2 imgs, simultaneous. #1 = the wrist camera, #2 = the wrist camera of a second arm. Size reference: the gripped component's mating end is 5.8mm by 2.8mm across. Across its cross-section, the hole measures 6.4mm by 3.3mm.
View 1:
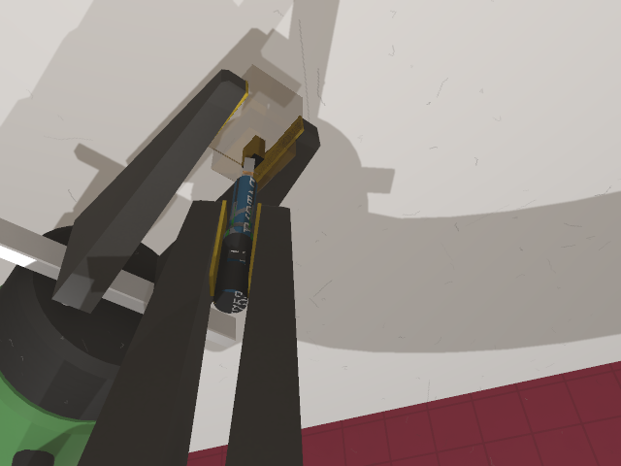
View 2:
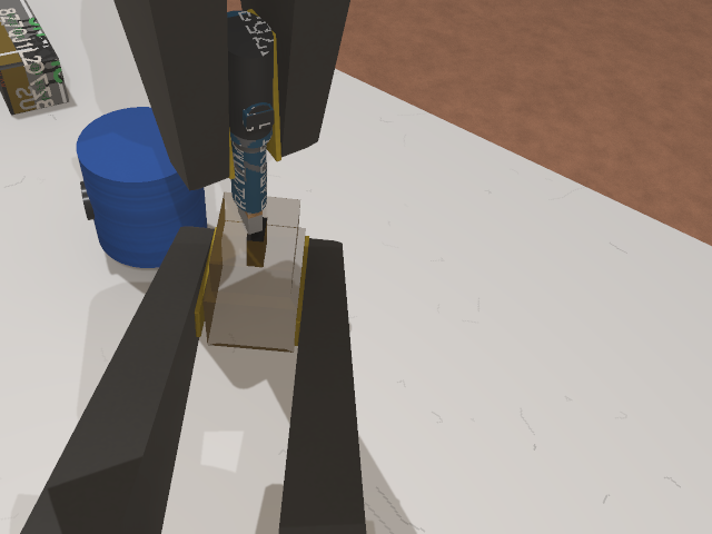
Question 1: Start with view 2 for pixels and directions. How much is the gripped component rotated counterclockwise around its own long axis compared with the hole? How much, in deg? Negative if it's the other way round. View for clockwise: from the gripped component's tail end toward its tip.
28
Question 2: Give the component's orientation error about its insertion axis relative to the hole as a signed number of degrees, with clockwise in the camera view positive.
-28°
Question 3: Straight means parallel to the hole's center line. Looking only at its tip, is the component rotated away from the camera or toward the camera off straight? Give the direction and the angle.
Away from the camera, 5°
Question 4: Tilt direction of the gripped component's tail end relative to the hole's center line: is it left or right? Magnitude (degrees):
left, 1°
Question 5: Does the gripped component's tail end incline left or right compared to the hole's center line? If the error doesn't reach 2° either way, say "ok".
ok
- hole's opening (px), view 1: (252, 163)
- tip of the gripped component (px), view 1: (248, 165)
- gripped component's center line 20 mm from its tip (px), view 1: (241, 221)
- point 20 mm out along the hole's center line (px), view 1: (249, 214)
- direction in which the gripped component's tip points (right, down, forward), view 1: [0.03, -0.78, 0.63]
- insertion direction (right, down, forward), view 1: [-0.02, -0.73, 0.68]
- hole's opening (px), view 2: (256, 228)
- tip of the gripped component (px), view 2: (250, 221)
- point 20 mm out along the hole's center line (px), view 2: (256, 152)
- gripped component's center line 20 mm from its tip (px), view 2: (247, 150)
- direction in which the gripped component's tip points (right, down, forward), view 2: [-0.11, 0.55, 0.83]
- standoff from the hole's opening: 0.0018 m
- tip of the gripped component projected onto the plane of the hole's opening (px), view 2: (250, 227)
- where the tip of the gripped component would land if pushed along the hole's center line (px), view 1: (249, 160)
